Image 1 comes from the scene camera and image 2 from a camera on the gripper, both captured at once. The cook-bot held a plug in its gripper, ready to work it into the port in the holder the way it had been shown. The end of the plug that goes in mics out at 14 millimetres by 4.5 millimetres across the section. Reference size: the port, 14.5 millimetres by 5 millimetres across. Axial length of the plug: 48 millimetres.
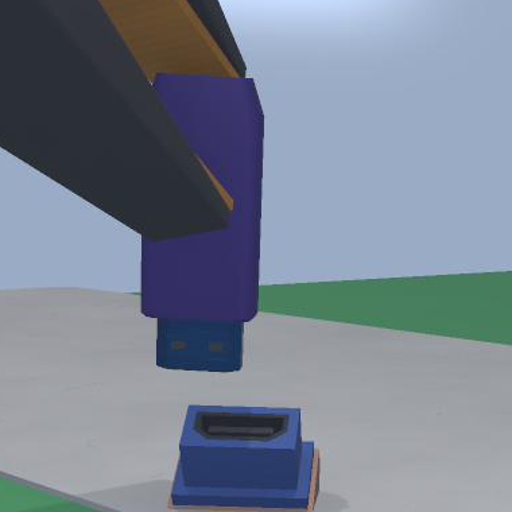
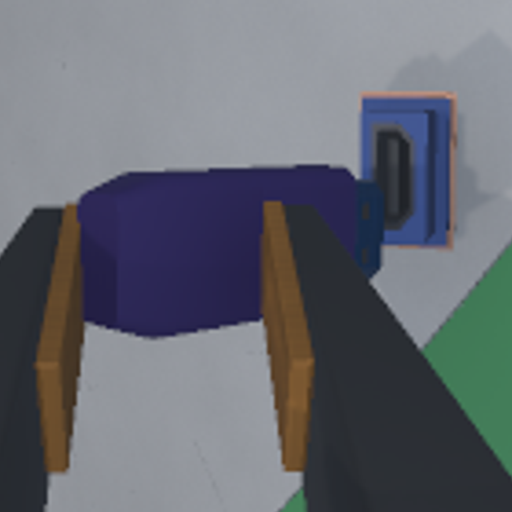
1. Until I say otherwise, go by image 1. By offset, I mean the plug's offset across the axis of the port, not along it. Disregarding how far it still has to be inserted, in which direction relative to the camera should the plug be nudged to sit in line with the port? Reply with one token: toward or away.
toward
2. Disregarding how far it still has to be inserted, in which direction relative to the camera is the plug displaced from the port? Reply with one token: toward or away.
away
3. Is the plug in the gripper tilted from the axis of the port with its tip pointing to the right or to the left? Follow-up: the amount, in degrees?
7° left
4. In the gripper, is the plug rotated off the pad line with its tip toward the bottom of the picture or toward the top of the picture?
Down
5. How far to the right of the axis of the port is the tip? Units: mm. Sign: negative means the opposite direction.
-6
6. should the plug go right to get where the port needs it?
yes
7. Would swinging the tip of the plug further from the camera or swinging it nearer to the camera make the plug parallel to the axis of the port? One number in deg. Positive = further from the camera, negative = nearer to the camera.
26
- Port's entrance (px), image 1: (240, 426)
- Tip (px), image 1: (198, 368)
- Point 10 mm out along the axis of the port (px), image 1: (236, 383)
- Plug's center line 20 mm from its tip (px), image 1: (201, 249)
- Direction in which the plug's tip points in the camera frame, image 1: [-0.06, 0.98, 0.20]
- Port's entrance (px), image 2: (393, 177)
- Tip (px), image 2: (371, 229)
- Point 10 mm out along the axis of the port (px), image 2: (380, 183)
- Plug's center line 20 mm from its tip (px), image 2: (273, 240)
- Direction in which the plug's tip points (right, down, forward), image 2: [0.78, -0.04, 0.63]
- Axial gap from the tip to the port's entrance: 13 mm
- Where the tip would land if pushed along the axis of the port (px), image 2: (388, 218)
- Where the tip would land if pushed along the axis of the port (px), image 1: (204, 422)
